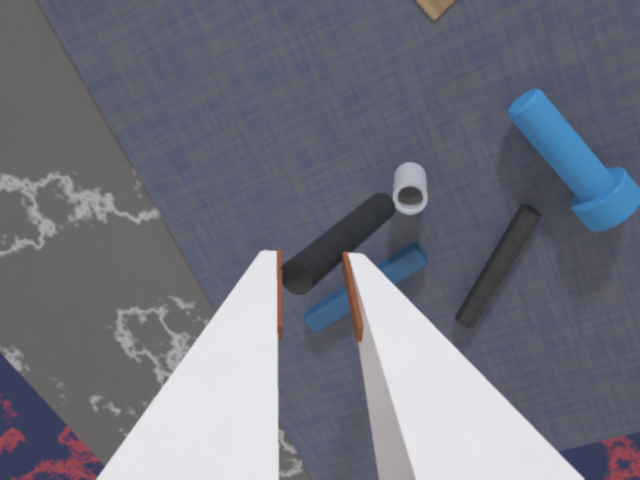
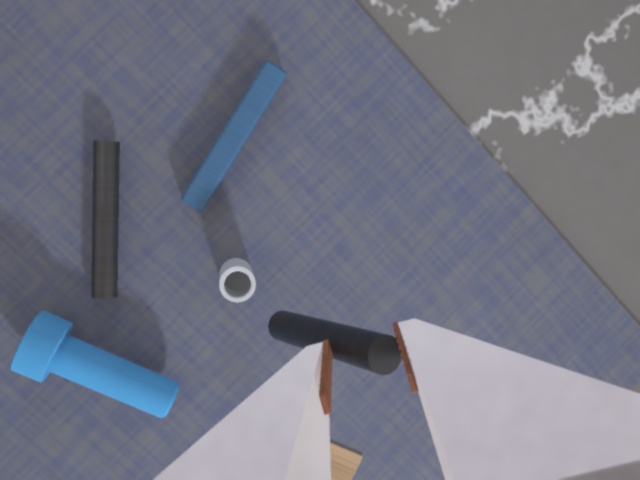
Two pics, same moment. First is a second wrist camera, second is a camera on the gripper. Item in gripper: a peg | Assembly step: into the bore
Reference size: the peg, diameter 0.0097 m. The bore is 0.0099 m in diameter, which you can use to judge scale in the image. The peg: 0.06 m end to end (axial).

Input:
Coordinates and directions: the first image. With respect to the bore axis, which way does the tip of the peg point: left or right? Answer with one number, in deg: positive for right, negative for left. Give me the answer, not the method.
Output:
20
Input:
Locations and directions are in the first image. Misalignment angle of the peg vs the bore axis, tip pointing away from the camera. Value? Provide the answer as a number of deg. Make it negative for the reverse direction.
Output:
2
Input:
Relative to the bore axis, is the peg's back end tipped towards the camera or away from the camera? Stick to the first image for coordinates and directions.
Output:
towards
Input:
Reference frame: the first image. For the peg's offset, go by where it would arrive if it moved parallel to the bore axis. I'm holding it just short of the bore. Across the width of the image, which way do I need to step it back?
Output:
To the right.
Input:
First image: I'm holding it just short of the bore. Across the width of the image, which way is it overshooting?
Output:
To the left.
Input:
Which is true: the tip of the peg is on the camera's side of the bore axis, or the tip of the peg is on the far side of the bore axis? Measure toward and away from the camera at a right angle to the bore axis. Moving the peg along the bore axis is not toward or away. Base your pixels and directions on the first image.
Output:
camera's side
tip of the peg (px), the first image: (381, 206)
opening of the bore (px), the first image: (410, 198)
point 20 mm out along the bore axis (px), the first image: (410, 218)
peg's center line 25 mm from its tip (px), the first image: (351, 232)
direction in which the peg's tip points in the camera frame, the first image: [0.45, -0.35, 0.82]
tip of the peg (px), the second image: (282, 325)
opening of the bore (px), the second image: (237, 284)
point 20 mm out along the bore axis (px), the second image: (238, 294)
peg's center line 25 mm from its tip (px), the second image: (318, 335)
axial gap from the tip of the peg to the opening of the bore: 37.5 mm
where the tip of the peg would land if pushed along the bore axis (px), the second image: (273, 302)
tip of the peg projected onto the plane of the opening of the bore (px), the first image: (385, 170)
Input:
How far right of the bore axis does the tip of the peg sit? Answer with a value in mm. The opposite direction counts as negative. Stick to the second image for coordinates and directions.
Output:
13.1
